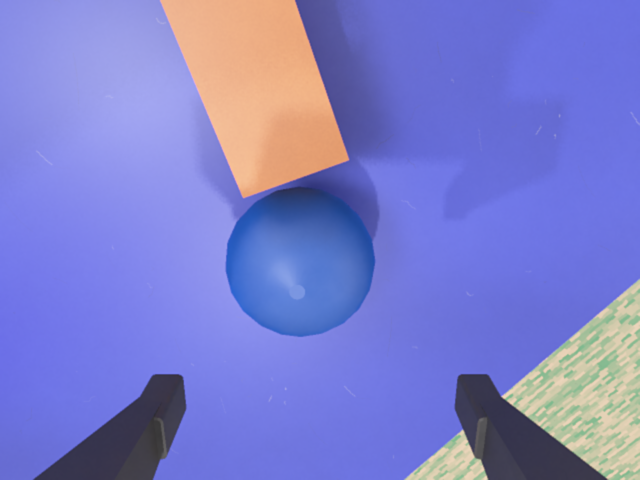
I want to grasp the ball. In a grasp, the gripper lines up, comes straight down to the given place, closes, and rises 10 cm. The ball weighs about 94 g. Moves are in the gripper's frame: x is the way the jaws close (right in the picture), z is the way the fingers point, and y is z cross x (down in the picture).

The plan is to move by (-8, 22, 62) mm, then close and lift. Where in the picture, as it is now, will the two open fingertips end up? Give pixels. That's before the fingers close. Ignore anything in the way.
(209, 351) and (398, 351)

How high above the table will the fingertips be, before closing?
42 mm

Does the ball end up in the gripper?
No

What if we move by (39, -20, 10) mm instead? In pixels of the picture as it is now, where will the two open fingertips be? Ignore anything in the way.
(306, 323) and (571, 322)

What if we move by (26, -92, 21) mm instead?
(262, 95) and (547, 95)

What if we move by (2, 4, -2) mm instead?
(192, 405) and (463, 405)

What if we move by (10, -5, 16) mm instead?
(223, 352) and (470, 352)

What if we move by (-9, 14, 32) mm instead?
(186, 373) and (406, 373)

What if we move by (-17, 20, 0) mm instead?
(139, 443) and (398, 443)
